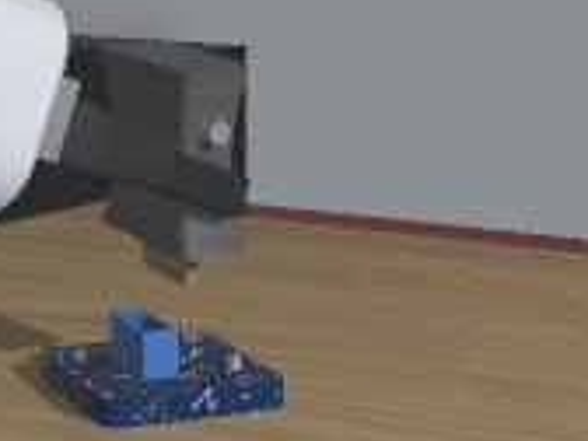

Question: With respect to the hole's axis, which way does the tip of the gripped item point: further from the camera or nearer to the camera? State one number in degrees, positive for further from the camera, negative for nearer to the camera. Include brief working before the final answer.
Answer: If it were straight, the gripped item would be seen about 78° from end-on
It's seen about 72° from end-on
Its rear end leans 78 - 72 = 6° nearer to the camera, so its tip points further from the camera
=> 6
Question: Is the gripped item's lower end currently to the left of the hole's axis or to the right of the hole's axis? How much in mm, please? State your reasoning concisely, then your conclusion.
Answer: Tip at [173, 275], hole at [143, 320]
Gap along the axis ≈ 12.7 mm
Pushed straight in, it lands at [173, 313]
Its miss has a component of 29.9 px to the right
Scale that way ≈ 3.15 px/mm
Offset = 29.9 / 3.15 = 9.5 mm
=> right, 9.5 mm
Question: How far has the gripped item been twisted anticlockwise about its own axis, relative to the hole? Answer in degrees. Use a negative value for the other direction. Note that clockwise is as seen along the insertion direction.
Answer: 12
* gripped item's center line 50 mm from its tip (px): [172, 124]
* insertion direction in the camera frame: [-0.03, 0.98, 0.21]
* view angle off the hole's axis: 77°
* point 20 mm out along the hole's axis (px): [143, 259]
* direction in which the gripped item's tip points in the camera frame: [-0.04, 0.95, 0.31]
